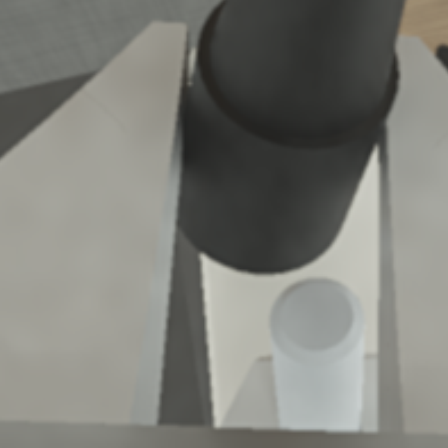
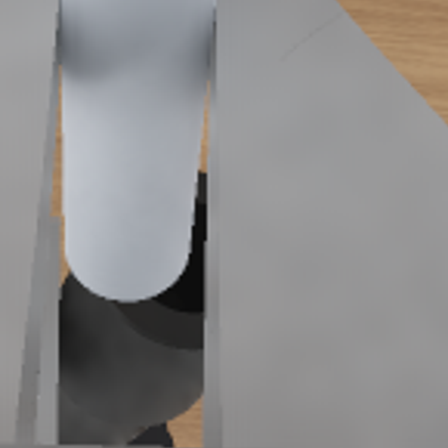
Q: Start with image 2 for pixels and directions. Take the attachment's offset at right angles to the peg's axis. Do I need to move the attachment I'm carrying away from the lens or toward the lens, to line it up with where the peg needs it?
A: I need to move it toward the lens.

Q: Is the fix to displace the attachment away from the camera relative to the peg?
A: No

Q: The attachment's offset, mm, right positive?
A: 4.4 mm

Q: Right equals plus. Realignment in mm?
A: -4.4 mm

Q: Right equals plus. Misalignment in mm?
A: 4.4 mm

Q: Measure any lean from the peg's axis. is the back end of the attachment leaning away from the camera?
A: yes

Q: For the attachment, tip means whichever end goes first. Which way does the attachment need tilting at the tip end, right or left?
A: Left
